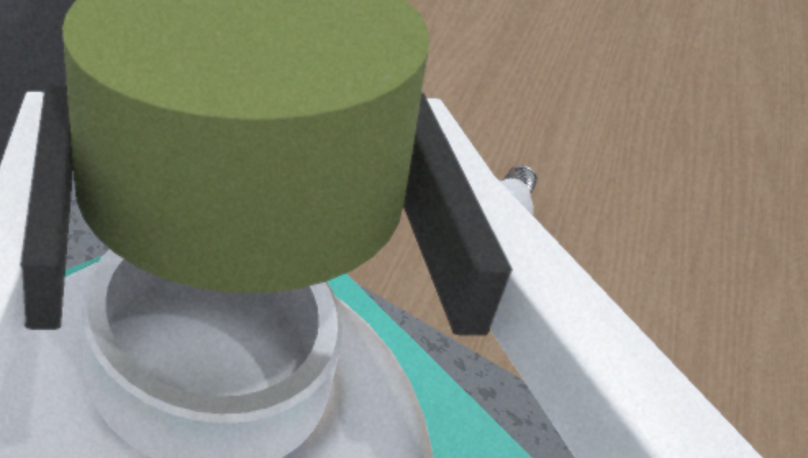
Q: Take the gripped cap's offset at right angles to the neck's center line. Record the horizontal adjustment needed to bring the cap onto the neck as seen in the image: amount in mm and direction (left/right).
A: 1.6 mm left

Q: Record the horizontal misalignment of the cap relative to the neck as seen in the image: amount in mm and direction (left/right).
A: 1.6 mm right

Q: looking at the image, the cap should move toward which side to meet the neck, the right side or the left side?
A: the left side

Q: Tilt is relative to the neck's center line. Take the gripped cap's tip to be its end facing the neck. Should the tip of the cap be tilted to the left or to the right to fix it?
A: The tip should be tilted to the left.

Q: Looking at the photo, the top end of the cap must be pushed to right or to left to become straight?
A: right

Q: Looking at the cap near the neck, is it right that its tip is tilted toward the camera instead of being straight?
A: Yes

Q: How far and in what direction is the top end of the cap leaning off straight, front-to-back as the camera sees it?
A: 3° away from the camera

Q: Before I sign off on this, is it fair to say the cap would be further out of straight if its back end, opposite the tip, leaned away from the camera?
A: Yes

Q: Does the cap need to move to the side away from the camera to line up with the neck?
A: No

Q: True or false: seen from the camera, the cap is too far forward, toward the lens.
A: False

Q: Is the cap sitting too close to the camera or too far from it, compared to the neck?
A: Too far
